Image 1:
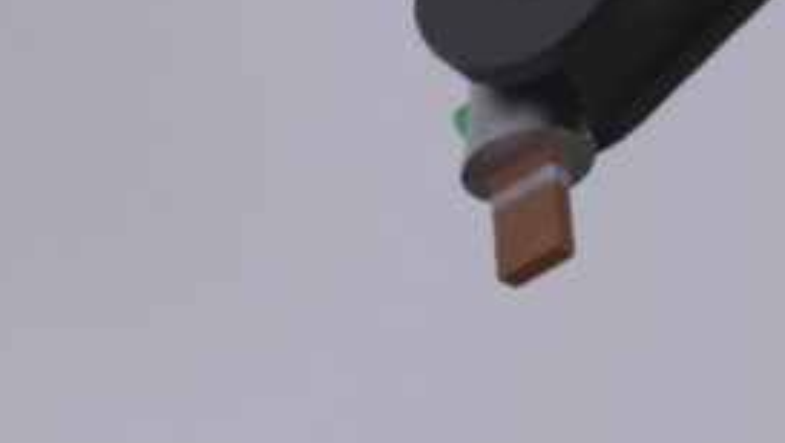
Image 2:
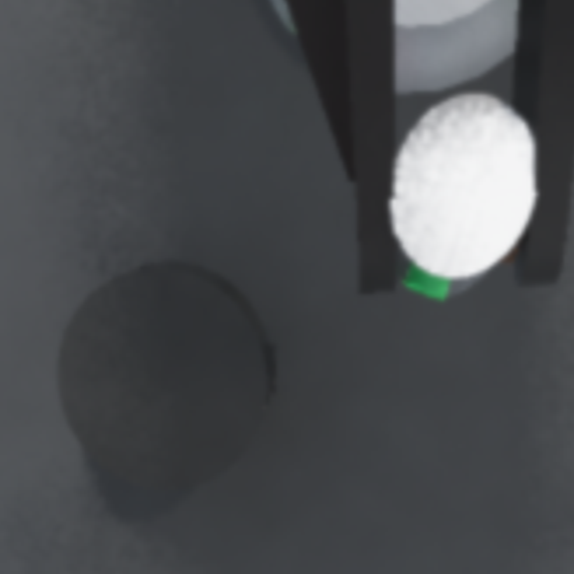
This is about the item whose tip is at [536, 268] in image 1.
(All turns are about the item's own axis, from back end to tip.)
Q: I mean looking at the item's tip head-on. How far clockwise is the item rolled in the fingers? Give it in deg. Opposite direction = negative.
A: -22
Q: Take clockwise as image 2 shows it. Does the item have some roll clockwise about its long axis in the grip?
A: yes
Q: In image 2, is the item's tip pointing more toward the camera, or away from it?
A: away
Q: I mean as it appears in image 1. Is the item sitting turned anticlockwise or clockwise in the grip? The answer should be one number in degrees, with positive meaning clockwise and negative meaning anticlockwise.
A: -22
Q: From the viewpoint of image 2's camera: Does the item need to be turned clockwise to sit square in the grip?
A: no
